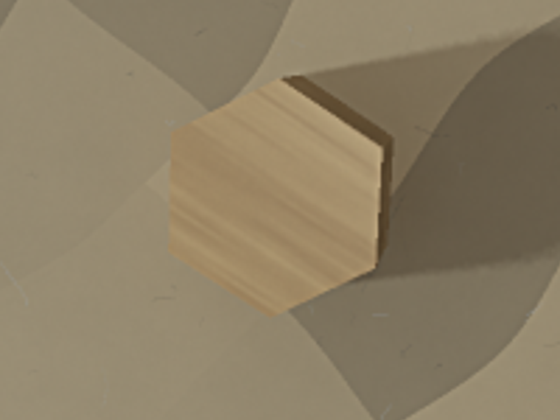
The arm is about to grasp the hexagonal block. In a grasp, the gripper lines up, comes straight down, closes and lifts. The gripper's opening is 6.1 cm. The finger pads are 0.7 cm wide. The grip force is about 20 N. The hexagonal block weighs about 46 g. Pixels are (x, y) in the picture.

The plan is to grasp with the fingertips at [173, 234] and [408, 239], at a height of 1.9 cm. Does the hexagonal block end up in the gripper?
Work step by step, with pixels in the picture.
Way in: clear.
The fingers overlap it by 1.5 cm from their tips.
Width at the pads: 5.1 cm
Once gripped, the pads press on it head-on.
Weight: about 46 g
Center of mass: [286, 192], 1.2 cm horizontally from the middle of where it's gripped
The pads can hold that.
Answer: Yes
